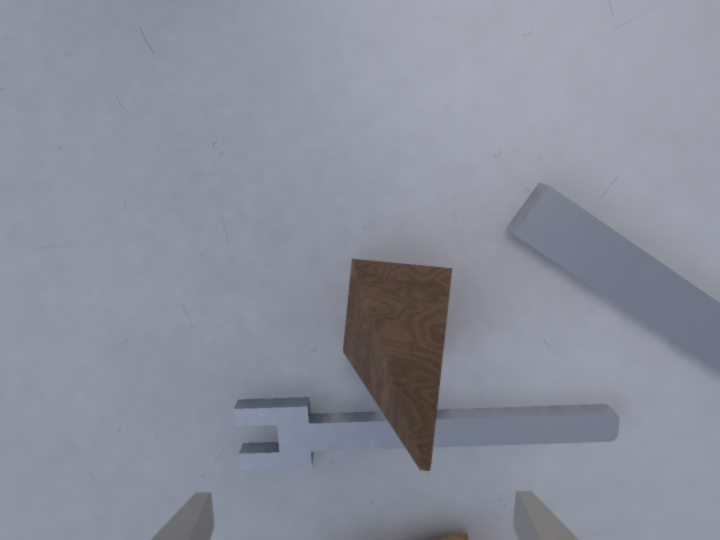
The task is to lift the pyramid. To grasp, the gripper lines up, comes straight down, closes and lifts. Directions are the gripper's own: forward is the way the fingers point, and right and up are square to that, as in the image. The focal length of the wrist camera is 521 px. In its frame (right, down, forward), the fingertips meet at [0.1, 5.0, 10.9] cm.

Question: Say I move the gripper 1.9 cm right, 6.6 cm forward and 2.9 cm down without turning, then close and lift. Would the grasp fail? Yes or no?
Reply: No

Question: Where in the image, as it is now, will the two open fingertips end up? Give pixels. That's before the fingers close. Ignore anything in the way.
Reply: [327, 442] and [510, 441]

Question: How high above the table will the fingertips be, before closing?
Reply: 14.0 cm
